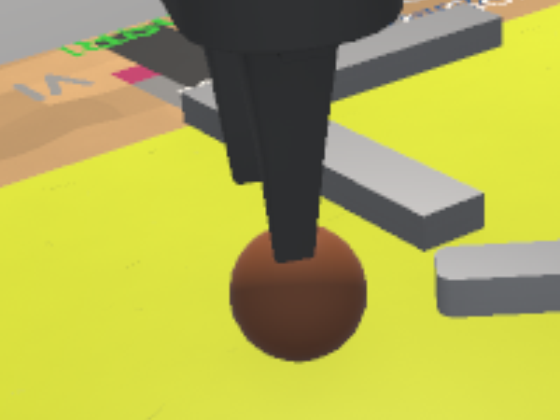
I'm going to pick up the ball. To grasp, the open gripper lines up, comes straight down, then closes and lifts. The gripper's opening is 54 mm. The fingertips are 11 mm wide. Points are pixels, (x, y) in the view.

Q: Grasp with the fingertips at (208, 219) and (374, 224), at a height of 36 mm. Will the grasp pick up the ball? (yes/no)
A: no
